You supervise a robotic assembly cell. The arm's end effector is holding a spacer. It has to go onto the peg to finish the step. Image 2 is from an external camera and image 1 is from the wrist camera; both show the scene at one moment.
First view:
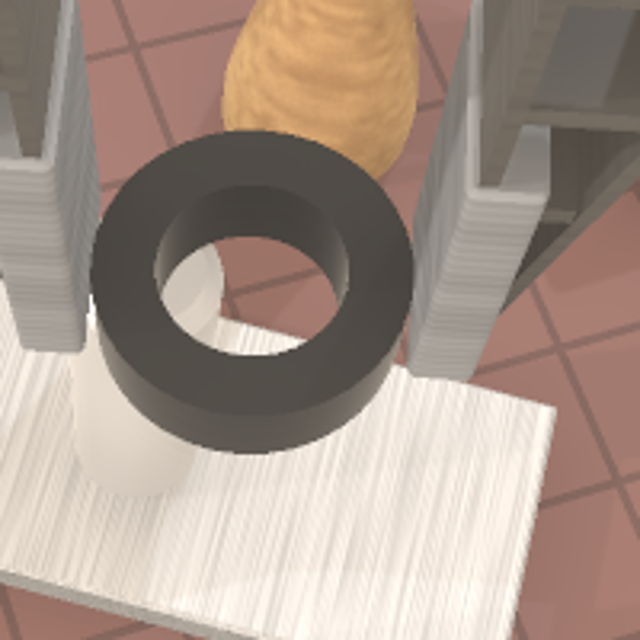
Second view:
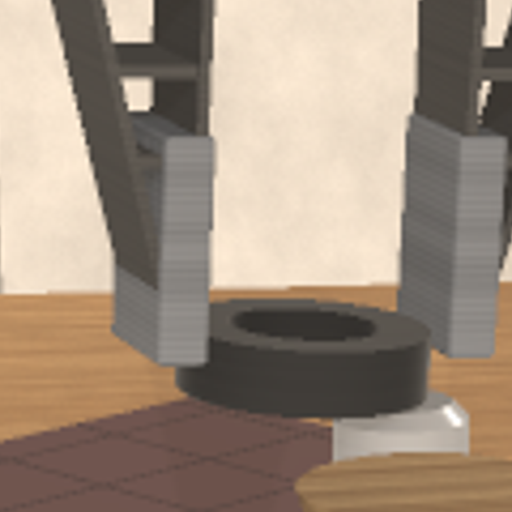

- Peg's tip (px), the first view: (145, 266)
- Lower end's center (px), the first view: (248, 315)
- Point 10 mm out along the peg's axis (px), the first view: (148, 208)
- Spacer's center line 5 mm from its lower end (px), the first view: (250, 288)
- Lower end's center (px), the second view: (301, 390)
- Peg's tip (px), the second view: (400, 400)
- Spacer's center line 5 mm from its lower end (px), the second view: (303, 351)
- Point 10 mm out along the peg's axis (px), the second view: (399, 323)
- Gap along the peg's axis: 1.2 mm
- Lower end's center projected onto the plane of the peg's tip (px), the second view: (301, 399)
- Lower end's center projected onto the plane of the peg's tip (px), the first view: (247, 322)
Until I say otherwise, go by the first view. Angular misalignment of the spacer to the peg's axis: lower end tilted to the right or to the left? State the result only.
Right
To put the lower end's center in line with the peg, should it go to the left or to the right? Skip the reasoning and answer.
Left
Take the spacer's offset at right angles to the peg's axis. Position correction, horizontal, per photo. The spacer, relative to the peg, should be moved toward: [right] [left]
Left
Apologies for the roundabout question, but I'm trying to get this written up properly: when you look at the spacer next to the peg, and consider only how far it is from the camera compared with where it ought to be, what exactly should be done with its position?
Move it farther from the camera
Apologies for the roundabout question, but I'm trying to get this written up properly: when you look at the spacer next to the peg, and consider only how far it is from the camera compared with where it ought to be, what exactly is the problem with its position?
It's too close to the camera
